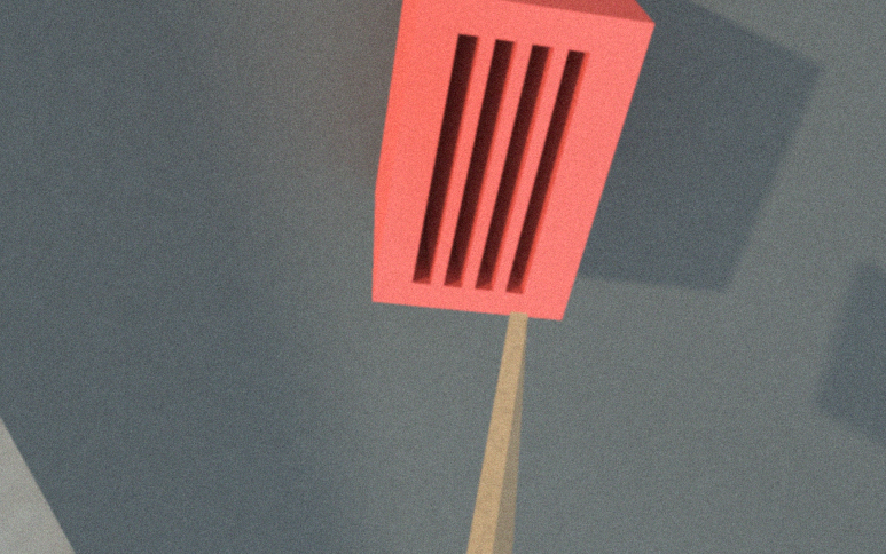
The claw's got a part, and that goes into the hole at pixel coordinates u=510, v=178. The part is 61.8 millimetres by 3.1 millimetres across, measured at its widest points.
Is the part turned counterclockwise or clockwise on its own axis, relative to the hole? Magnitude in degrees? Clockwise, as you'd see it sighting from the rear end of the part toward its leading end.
Counterclockwise, 10 degrees
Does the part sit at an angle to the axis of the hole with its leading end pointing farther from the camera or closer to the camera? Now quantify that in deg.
Farther, 4 degrees
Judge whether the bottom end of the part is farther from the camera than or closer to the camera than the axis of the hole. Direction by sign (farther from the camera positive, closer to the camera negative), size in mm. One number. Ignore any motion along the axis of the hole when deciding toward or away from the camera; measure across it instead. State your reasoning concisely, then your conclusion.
Leading end at [512, 437], hole at [510, 178]
Gap along the axis ≈ 48.5 mm
Pushed straight in, it lands at [486, 286]
Its miss has a component of 100.7 px farther from the camera
Scale that way ≈ 3.51 px/mm
Offset = 100.7 / 3.51 = 28.7 mm
Final answer: +28.7
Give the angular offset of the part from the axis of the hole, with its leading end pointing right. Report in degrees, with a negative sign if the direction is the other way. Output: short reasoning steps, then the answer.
Leading end at [512, 437]
20 mm back along its center line: [499, 523]
If it were straight, that would be at [526, 525]
The difference has a component of 26.2 px left
At about 5.76 px/mm, that's 26.2 / 5.76 = 4.5 mm
Its rear end leans asin(4.5 / 20) = 13° that way, so its leading end points right
Final answer: +13
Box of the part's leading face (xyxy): [499, 310, 528, 541]
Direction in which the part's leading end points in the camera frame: [0.18, -0.51, 0.84]
